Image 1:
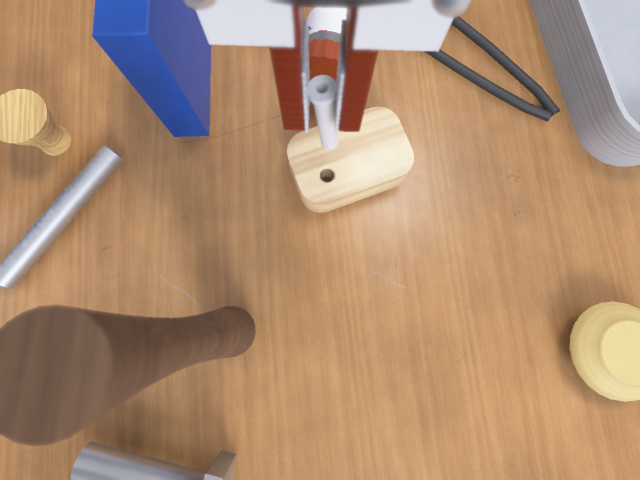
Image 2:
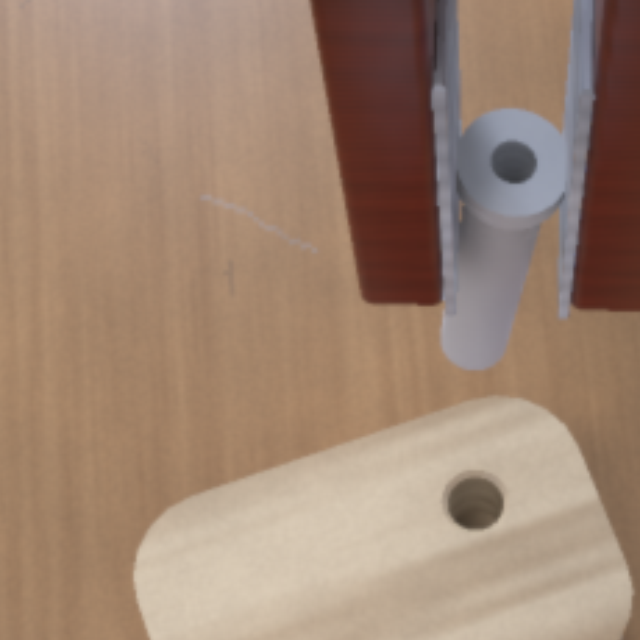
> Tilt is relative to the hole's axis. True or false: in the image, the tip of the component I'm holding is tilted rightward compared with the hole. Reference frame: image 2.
False
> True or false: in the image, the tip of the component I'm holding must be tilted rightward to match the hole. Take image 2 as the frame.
True
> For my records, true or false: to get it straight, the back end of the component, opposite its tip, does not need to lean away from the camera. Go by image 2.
False
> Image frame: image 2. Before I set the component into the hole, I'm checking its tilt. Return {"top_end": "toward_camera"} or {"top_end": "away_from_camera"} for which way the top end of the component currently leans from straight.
{"top_end": "toward_camera"}
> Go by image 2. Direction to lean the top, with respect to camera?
Away from the camera.
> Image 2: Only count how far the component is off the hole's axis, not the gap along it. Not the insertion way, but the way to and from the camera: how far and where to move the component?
1.6 mm closer to the camera
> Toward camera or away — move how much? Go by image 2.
1.6 mm toward the camera.
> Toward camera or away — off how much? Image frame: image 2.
1.6 mm away from the camera.
